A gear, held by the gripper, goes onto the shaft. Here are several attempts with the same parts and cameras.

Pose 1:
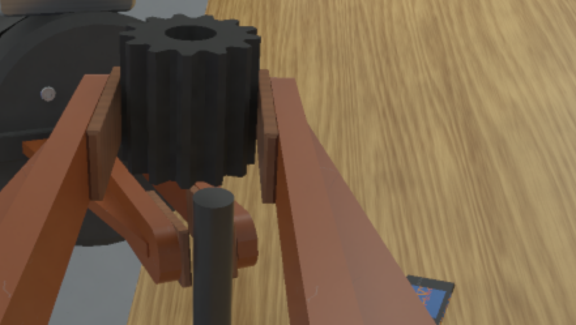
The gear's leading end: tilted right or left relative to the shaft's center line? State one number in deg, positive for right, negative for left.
-1
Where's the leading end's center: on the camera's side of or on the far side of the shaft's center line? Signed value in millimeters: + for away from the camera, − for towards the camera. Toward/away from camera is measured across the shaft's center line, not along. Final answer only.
-1.0
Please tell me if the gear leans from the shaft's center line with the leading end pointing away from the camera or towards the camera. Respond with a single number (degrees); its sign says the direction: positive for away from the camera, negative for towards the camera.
0
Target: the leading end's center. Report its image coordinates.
(188, 156)
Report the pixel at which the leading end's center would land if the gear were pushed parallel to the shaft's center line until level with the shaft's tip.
(189, 200)
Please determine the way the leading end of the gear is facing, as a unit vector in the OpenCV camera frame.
[-0.03, 0.94, 0.35]

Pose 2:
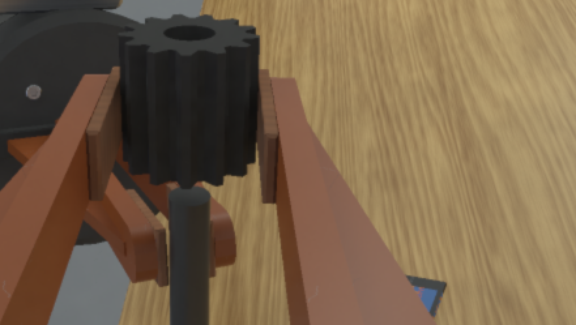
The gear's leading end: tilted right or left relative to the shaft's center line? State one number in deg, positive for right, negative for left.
0
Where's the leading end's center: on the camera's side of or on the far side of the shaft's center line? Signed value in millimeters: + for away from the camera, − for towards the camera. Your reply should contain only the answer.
0.0
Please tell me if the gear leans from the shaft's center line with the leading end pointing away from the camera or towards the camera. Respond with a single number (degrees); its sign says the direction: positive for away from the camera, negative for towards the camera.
0
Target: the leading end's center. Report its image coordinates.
(189, 157)
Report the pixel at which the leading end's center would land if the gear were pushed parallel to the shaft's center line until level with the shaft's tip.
(189, 195)
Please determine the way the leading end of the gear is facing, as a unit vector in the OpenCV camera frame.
[-0.02, 0.94, 0.35]

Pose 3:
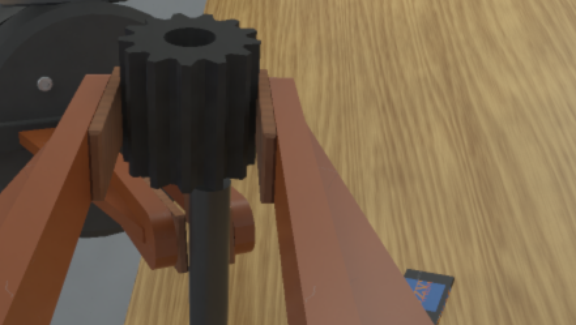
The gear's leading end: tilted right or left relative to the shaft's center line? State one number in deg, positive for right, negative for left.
0
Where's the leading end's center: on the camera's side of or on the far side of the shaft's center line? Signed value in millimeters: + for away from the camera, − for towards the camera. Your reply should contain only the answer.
0.1
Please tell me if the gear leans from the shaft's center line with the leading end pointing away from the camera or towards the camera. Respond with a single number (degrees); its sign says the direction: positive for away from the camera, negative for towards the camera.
4
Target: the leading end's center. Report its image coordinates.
(189, 157)
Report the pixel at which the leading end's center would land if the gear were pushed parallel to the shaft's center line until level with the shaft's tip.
(189, 181)
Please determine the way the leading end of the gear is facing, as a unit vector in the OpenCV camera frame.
[-0.02, 0.91, 0.42]

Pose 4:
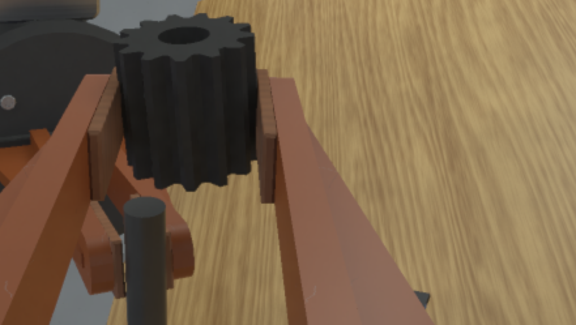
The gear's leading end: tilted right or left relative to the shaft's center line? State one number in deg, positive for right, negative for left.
4
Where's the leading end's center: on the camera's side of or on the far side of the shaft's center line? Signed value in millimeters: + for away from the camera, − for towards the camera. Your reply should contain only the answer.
0.9
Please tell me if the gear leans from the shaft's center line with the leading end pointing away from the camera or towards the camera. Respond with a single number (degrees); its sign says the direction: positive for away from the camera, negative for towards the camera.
3
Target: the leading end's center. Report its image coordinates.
(193, 157)
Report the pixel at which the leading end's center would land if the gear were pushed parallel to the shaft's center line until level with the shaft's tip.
(193, 203)
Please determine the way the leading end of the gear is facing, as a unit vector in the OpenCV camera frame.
[0.06, 0.92, 0.38]

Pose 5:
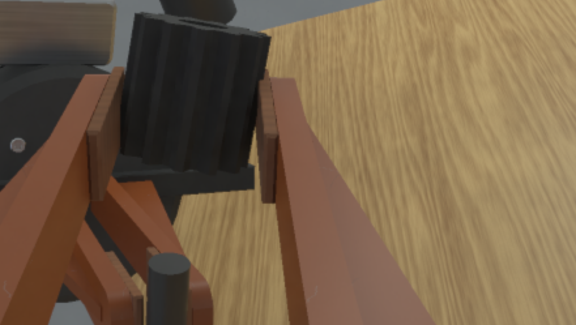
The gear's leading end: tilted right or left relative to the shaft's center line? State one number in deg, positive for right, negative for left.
-6
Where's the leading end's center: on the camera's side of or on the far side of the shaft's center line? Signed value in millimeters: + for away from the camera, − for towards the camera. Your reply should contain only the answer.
1.0
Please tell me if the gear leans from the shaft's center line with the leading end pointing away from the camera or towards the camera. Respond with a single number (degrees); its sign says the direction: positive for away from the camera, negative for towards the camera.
-8
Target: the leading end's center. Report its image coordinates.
(181, 154)
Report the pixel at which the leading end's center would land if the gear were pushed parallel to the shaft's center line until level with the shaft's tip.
(175, 260)
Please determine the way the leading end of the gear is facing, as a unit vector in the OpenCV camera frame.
[-0.17, 0.98, 0.13]

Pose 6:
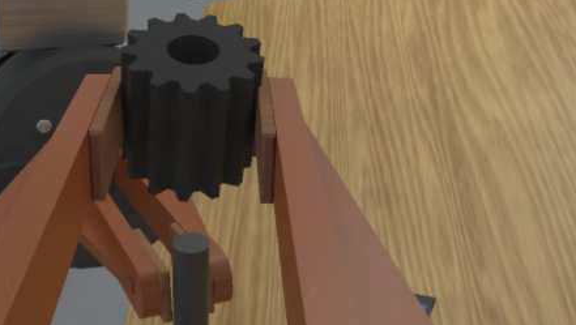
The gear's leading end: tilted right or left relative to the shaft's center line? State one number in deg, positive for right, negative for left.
-3
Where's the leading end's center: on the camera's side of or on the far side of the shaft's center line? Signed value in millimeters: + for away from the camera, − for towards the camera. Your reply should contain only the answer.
-8.5
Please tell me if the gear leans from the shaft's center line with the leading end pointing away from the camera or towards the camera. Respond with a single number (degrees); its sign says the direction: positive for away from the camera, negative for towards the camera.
15
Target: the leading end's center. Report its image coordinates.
(187, 155)
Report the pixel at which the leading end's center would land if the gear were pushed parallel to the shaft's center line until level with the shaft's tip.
(187, 266)
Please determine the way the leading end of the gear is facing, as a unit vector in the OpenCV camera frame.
[-0.07, 0.81, 0.58]

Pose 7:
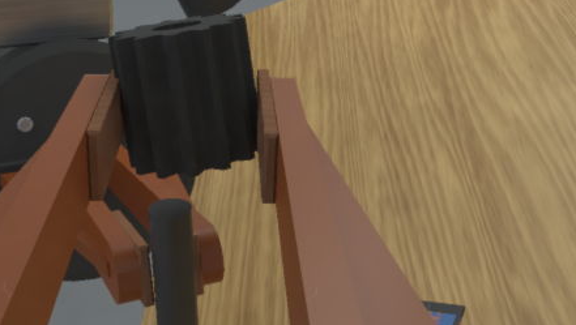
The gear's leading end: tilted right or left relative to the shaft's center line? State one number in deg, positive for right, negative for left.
6
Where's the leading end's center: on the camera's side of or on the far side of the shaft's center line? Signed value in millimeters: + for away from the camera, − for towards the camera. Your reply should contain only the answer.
2.8
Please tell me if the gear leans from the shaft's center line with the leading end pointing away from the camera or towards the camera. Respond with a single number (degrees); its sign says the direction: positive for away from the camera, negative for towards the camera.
-7
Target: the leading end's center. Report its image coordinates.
(197, 155)
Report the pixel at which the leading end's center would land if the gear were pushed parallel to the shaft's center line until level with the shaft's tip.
(199, 198)
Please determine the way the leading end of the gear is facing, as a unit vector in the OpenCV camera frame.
[0.15, 0.97, 0.18]

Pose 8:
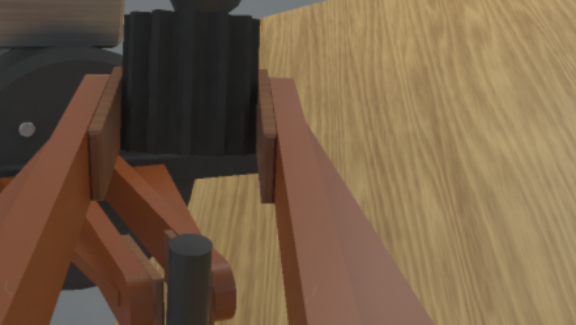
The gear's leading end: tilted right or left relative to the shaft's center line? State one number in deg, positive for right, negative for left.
1
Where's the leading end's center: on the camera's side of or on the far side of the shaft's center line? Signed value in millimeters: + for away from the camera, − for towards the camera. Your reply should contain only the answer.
4.6
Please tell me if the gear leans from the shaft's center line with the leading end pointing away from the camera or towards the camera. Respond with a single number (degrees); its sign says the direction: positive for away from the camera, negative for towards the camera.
-19
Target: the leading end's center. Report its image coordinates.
(188, 151)
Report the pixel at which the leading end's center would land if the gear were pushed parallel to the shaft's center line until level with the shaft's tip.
(184, 231)
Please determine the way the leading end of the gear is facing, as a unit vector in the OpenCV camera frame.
[-0.03, 1.00, -0.04]
